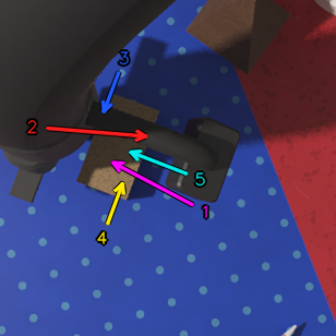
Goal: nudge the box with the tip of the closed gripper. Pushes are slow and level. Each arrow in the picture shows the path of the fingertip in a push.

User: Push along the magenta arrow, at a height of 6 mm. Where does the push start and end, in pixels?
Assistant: From (192, 204) to (113, 162)

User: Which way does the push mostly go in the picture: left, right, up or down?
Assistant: left

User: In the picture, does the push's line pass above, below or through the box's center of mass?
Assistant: Below it

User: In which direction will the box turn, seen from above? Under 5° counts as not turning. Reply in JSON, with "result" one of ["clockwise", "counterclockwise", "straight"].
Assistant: {"result": "clockwise"}
